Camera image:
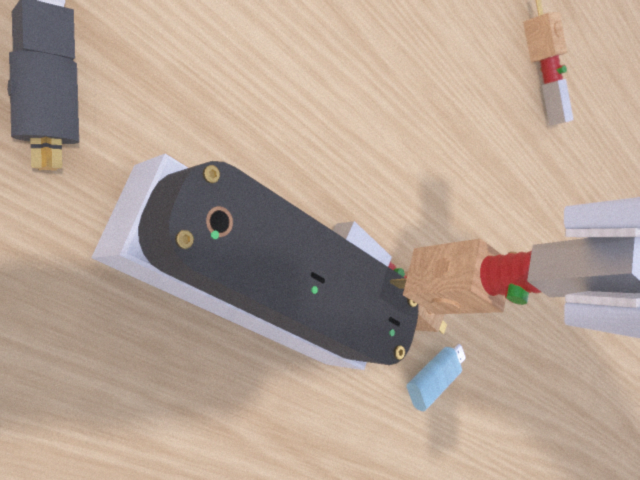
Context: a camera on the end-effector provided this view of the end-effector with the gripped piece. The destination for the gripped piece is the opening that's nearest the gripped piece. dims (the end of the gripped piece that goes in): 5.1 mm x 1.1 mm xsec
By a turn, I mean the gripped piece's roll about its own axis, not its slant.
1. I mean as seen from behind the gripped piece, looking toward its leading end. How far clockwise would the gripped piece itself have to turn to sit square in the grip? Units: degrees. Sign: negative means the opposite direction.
-26

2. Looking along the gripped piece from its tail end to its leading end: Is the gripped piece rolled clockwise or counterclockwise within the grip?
Clockwise

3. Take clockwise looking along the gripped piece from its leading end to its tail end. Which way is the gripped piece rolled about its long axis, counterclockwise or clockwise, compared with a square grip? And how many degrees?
Counterclockwise, 26°

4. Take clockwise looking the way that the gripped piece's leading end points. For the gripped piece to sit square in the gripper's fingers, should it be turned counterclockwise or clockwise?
Counterclockwise

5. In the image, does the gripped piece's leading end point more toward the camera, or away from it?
Away
